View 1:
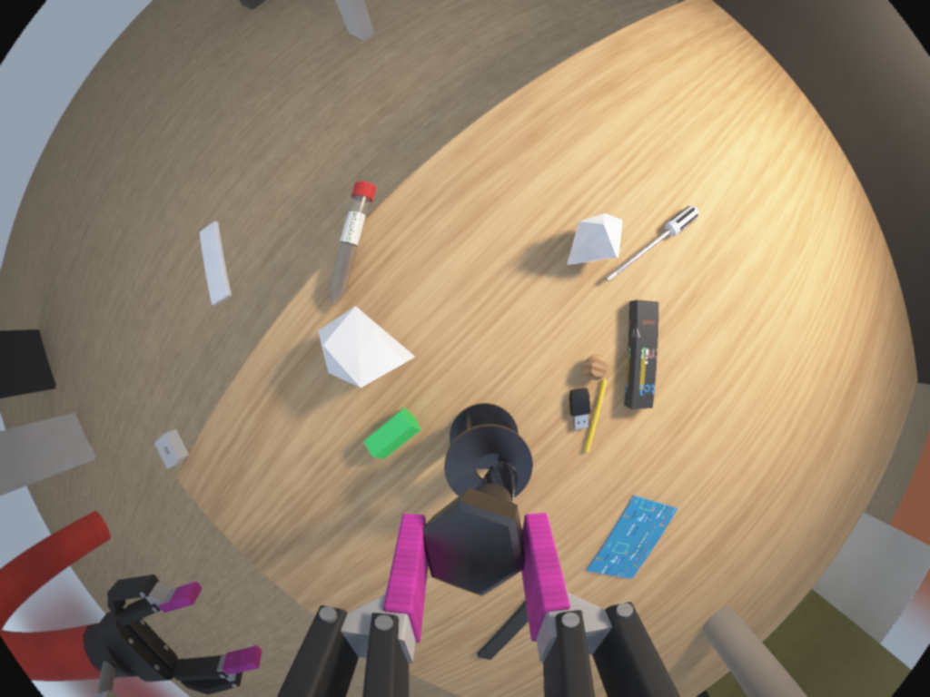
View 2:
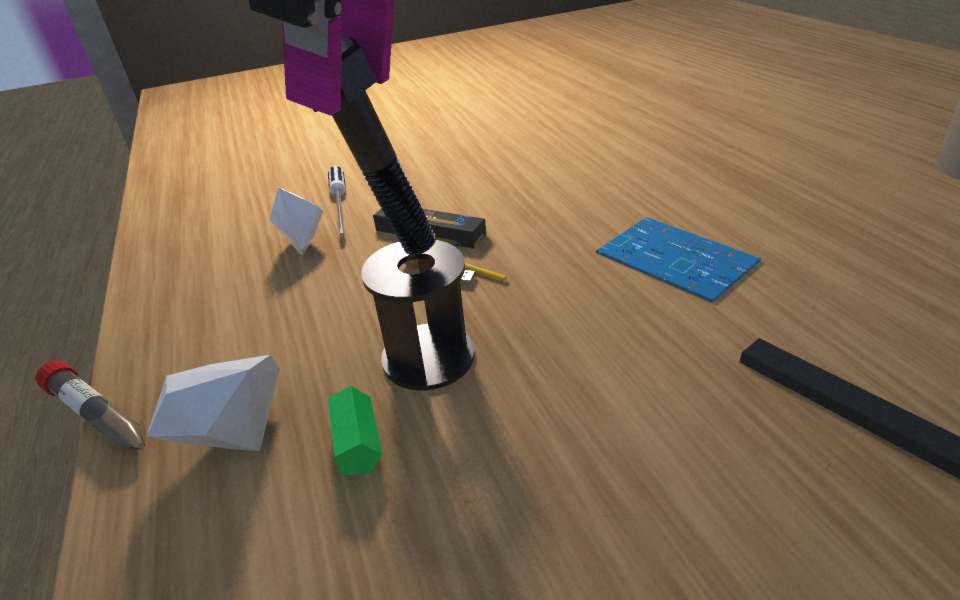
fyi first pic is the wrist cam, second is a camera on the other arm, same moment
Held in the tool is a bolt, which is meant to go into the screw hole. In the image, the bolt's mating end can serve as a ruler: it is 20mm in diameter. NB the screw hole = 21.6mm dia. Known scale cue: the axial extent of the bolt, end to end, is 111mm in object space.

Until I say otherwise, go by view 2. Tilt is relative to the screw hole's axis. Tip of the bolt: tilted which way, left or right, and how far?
15° to the right
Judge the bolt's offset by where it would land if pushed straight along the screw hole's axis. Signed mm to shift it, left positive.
4.0 mm
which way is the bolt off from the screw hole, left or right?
right
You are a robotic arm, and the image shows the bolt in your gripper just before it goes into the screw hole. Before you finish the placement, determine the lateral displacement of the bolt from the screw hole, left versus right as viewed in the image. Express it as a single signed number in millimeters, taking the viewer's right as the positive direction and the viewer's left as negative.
+4.0 mm
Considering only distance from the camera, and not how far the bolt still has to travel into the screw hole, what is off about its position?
It is too far from the camera
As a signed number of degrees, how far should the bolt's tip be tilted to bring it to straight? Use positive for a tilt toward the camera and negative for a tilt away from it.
+3°
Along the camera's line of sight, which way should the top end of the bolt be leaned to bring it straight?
Away from the camera
